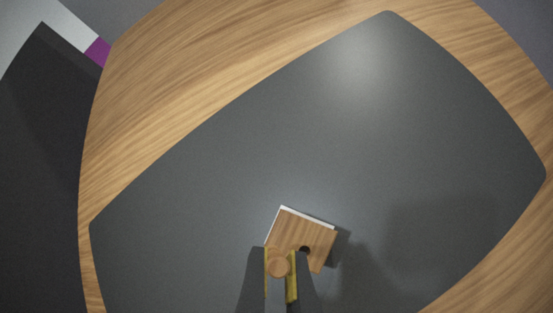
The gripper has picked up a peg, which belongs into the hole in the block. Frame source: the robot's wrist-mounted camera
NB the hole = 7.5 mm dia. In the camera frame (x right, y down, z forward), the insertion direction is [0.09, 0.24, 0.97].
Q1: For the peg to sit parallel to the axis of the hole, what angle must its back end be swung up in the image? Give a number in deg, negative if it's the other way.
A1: -4

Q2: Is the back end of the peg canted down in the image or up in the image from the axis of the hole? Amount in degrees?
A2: up, 4 degrees

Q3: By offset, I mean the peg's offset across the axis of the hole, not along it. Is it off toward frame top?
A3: Yes

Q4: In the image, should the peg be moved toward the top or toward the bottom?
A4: Bottom

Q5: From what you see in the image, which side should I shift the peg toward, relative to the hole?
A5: The right

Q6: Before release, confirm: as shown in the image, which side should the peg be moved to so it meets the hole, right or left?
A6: Right

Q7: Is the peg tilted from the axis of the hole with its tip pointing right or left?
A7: left

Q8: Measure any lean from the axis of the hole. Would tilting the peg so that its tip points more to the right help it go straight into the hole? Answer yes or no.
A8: yes
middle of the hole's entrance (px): [304, 251]
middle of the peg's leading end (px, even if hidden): [272, 251]
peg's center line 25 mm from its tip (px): [274, 257]
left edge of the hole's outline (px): [298, 251]
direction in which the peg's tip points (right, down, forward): [-0.06, 0.31, 0.95]

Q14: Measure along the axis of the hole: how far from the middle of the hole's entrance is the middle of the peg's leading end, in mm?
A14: Unclear when looking along the axis: about 15 to 30 mm. A side view would help.
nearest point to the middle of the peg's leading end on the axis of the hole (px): [305, 258]
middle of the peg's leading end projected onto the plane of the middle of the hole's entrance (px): [276, 245]
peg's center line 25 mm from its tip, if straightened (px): [265, 261]
